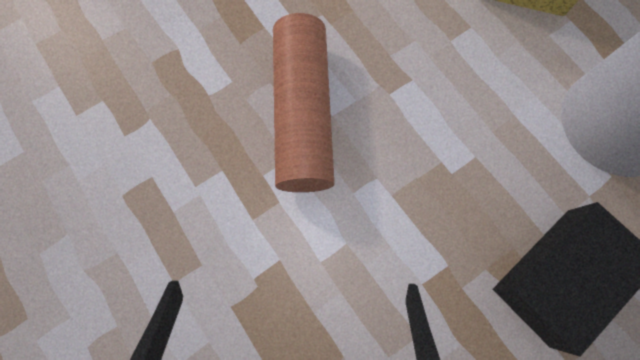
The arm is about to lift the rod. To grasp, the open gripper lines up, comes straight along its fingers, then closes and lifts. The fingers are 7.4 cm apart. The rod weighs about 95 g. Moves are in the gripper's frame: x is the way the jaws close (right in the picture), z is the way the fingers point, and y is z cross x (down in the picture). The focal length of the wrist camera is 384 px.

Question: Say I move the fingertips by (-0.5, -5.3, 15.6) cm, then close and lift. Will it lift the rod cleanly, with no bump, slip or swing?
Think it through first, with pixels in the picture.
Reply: Open fingertips: (236, 11) and (364, 12)
Their height above the table: 5.1 cm
Way in: clear.
Between the pads: nothing. They close 1.5 cm to the side of it.
Answer: No

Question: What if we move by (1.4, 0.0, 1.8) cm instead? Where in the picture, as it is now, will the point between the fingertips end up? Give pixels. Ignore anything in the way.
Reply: (334, 252)

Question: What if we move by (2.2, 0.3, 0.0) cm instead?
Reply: (359, 296)

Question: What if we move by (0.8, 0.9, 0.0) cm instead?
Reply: (318, 307)

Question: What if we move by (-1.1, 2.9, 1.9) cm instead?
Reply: (273, 298)
